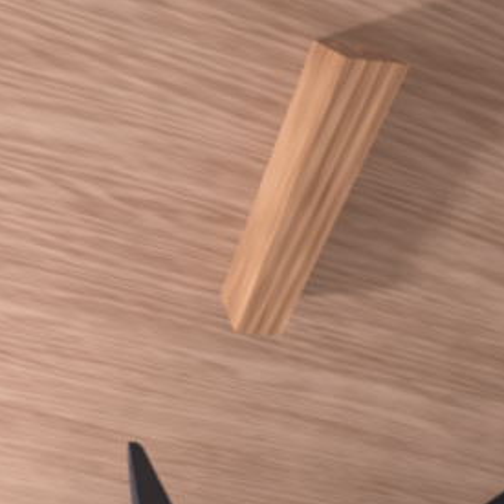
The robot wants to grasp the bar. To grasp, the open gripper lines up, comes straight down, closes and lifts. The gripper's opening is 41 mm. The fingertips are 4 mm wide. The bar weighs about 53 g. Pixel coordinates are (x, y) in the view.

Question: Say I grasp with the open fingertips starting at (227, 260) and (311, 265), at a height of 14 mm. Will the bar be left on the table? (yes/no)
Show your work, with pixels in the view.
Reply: Way in: clear.
The fingers overlap it by 16 mm from their tips.
Width at the pads: 22 mm
Once gripped, the pads press on it head-on.
Weight: about 53 g
Center of mass: (295, 204), 32 mm horizontally from the middle of where it's gripped
The pads can hold that.
Answer: no
